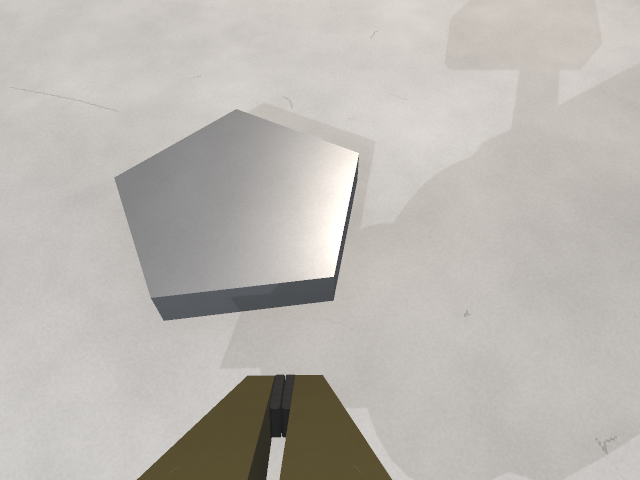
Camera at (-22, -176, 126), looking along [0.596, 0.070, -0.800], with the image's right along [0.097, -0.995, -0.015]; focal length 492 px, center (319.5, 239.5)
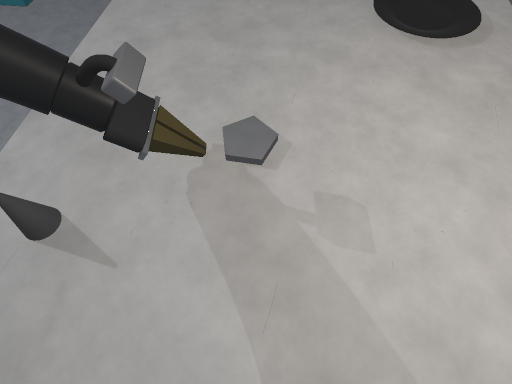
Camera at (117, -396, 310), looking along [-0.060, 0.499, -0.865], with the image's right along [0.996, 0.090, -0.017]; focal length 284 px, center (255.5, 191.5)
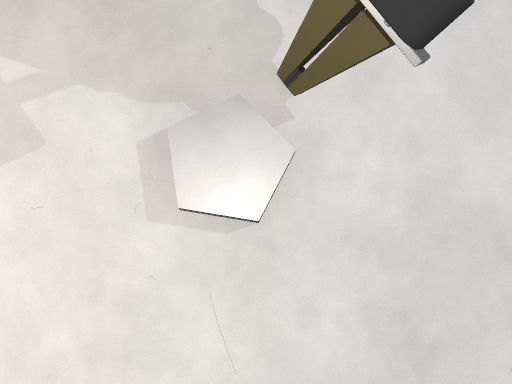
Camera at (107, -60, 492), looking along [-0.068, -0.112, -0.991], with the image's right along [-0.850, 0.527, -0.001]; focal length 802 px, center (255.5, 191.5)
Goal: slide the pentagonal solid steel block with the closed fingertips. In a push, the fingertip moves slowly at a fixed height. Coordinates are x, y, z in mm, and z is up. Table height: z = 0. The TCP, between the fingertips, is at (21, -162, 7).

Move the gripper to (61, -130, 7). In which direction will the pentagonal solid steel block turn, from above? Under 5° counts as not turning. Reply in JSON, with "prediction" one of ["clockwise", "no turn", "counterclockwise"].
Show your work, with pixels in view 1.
The push goes from (285, 388) to (198, 247).
In view 1, it goes mostly up.
The center of mass is at (242, 208).
The push's line passes left of the center of mass.
Pushing up, left of the center of mass, turns it clockwise.
Answer: {"prediction": "clockwise"}

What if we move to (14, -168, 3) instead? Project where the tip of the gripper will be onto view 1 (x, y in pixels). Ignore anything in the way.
(307, 421)

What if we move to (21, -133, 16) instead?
(162, 362)
